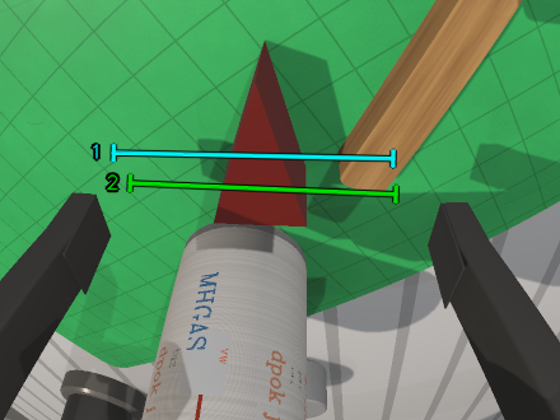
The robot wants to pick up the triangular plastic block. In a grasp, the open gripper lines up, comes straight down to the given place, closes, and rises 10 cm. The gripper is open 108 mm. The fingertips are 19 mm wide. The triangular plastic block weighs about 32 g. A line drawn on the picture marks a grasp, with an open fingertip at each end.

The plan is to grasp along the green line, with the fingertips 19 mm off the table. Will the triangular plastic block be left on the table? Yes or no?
No
